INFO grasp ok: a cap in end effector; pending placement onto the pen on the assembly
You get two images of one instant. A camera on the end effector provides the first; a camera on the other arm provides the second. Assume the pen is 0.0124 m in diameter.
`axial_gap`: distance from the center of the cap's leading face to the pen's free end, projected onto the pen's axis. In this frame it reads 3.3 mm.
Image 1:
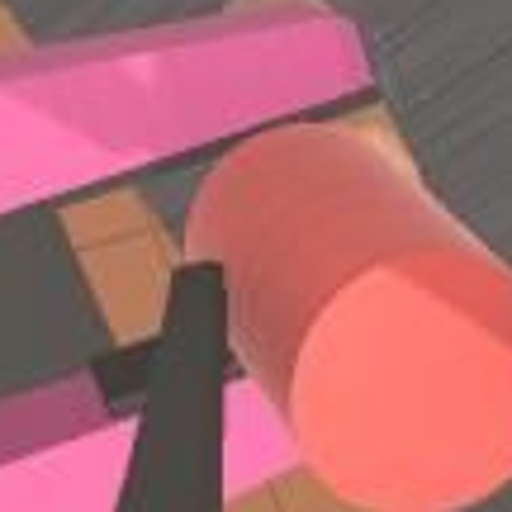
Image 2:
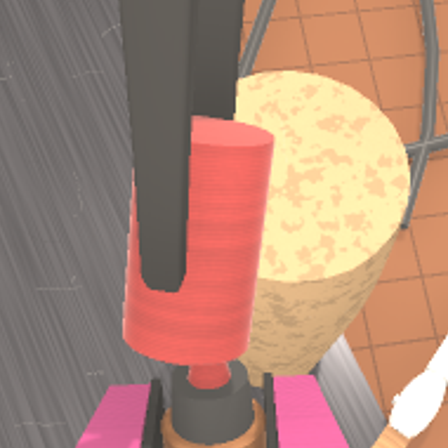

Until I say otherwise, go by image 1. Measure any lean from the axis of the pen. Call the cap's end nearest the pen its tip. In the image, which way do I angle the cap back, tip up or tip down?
Tip down

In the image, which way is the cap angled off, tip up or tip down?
Tip up

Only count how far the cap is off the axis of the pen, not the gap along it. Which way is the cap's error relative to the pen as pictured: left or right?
Left

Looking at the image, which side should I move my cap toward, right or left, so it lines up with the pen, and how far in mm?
Right, 3.2 mm

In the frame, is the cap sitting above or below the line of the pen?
Above

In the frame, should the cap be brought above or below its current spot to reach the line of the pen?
Below

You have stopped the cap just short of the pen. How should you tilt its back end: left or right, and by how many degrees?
Left, 13°

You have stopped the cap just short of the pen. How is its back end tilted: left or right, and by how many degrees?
Right, 13°
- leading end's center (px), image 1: (299, 235)
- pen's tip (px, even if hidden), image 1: (340, 248)
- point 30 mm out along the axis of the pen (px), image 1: (374, 359)
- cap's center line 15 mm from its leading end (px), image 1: (361, 307)
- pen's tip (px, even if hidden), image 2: (206, 347)
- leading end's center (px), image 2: (186, 339)
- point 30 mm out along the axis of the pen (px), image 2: (188, 145)
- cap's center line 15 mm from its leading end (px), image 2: (196, 233)
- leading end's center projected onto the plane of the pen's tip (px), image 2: (188, 358)
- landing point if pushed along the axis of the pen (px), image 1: (297, 225)
